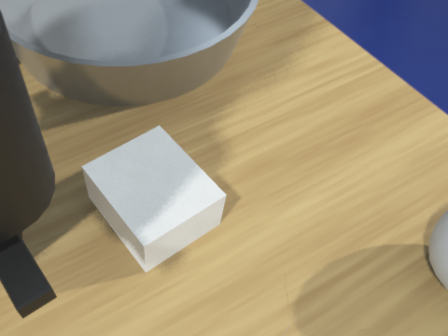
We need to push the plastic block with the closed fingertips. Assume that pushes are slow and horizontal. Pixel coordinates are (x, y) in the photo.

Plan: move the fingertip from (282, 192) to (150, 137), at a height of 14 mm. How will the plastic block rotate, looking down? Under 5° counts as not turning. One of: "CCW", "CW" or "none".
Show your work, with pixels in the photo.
In the photo, it goes mostly left.
The center of mass is at (152, 196).
The push's line passes above the center of mass.
Pushing left, above the center of mass, turns it counterclockwise.
Answer: CCW
